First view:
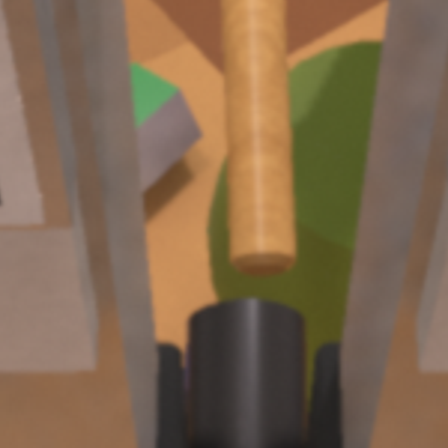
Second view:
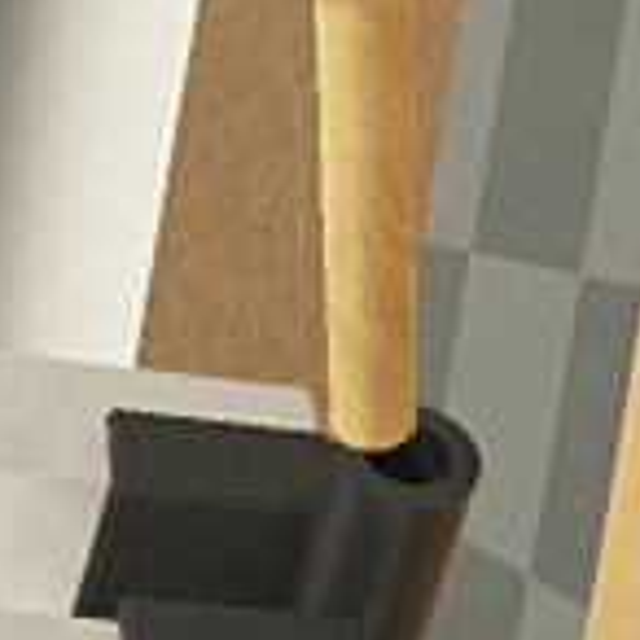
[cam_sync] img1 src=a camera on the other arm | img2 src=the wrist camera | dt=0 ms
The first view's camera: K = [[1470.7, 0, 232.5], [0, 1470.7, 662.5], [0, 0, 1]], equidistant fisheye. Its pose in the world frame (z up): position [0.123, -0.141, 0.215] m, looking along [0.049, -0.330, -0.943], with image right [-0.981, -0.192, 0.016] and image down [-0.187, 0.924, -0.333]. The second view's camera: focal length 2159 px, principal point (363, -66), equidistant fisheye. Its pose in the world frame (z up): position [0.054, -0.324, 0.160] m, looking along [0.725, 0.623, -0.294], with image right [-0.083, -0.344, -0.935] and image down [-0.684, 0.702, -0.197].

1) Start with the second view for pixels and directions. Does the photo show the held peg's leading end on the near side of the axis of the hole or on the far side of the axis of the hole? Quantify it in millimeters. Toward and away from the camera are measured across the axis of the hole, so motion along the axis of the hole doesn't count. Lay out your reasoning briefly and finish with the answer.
The second view: tip at (373, 429), hole at (407, 453)
The first view: tip at (263, 270), hole at (246, 324)
Let g be the gap along the axis, d the offset away from the second view's camera, and s the offset to the right in the second view
s ≈ -2.7 mm
In the second view it looks 0.9 mm out along the axis: 0.73 g + 0.69 d + 0.01 s = 0.9
In the first view it looks 4.7 mm out along the axis: 0.91 g - 0.14 d - 0.4 s = 4.7
Solving: g = 3.6 mm, d = -2.5 mm
Final answer: 2.5 mm to the near side
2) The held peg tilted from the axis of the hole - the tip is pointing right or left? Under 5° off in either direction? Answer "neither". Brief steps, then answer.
Tip at (373, 429)
30 mm back along its center line: (365, 57)
If it were straight, that would be at (473, 65)
The difference has a component of 105.5 px left
At about 17.13 px/mm, that's 105.5 / 17.13 = 6.2 mm
Its tail end leans asin(6.2 / 30) = 12° that way, so its tip points right
Final answer: Right
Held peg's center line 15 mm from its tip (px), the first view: (257, 107)
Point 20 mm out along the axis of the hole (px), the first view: (245, 130)
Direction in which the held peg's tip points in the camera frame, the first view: [0.03, 1.00, 0.00]
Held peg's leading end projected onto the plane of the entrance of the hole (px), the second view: (363, 467)
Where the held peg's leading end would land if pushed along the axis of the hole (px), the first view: (263, 308)
